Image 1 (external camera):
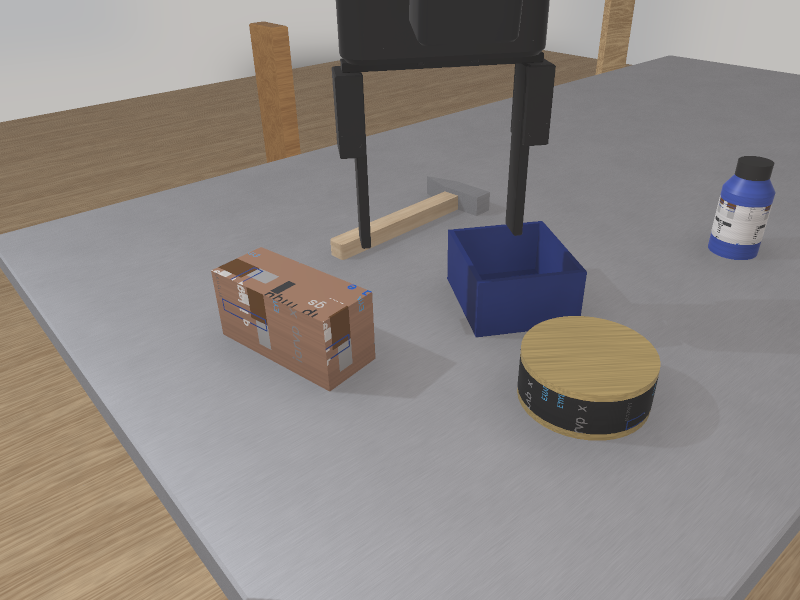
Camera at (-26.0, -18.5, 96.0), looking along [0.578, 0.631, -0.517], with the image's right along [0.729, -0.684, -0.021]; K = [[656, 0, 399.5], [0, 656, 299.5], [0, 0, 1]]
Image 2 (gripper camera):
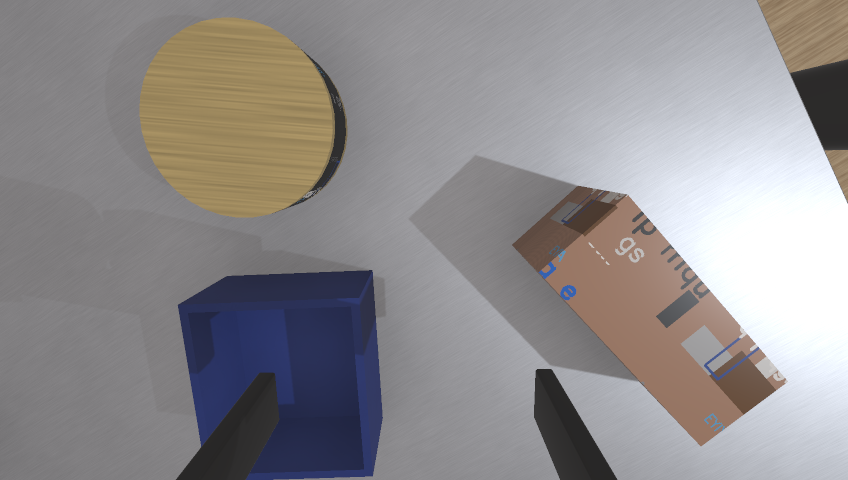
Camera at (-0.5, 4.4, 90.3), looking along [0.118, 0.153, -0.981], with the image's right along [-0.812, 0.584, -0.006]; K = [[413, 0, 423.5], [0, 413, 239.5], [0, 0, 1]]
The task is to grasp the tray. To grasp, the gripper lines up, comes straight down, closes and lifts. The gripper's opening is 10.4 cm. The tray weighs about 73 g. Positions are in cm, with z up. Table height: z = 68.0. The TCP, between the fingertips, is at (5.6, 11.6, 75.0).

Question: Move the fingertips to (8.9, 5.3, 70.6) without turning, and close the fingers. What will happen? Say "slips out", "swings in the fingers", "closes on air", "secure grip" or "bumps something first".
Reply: secure grip

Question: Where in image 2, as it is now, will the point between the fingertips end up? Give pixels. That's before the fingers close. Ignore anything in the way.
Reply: (282, 284)
